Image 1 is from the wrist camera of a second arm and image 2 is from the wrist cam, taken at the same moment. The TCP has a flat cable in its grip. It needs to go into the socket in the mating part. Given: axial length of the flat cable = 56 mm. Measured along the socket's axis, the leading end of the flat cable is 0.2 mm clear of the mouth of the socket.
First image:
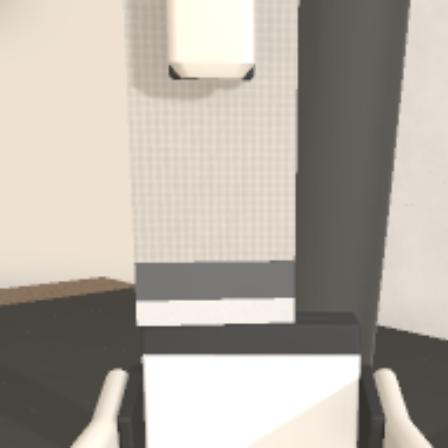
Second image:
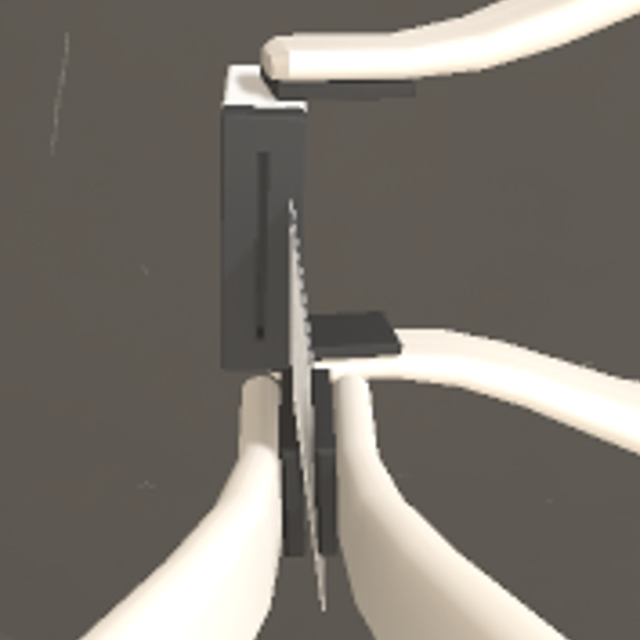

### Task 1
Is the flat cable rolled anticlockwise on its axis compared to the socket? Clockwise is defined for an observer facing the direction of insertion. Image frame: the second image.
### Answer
Yes
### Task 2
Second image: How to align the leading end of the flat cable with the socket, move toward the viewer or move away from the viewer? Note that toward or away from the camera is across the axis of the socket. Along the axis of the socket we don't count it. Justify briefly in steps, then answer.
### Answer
The second image: leading end at [302, 291], socket at [261, 250]
The first image: leading end at [216, 324], socket at [251, 318]
Let g be the gap along the axis, d the offset away from the second image's camera, and s the offset to the right in the second image
s ≈ 5.4 mm
In the second image it looks 5.2 mm out along the axis: 0.34 g + 0.94 d - 0.04 s = 5.2
In the first image it looks -1.0 mm out along the axis: 0.98 g - 0.21 s = -1.0
Solving: g = 0.1 mm, d = 5.7 mm
=> Toward
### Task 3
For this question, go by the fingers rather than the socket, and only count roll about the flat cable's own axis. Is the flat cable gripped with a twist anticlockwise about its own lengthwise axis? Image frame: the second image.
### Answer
Yes
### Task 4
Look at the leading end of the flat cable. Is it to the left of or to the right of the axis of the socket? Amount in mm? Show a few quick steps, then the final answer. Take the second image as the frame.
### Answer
Leading end at [302, 291], socket at [261, 250]
Gap along the axis ≈ 0.2 mm
Pushed straight in, it lands at [302, 290]
Its miss has a component of 40.8 px to the right
Scale that way ≈ 7.52 px/mm
Offset = 40.8 / 7.52 = 5.4 mm
=> Right, 5.4 mm
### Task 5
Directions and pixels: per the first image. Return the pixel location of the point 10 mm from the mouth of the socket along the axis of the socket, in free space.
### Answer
[251, 257]
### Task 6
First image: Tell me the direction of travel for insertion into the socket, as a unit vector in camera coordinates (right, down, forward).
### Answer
[-0.01, 0.95, 0.31]
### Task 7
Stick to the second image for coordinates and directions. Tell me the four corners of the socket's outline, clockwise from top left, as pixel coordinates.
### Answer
[259, 155], [266, 156], [263, 338], [256, 338]
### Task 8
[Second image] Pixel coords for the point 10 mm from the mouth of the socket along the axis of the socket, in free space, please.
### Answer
[260, 277]
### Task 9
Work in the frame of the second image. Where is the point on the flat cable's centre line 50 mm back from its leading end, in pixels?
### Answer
[308, 474]
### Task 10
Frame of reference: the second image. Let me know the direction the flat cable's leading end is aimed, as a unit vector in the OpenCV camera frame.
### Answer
[-0.05, -0.47, 0.88]
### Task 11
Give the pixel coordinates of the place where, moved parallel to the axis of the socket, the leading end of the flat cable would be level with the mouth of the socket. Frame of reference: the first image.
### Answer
[216, 325]
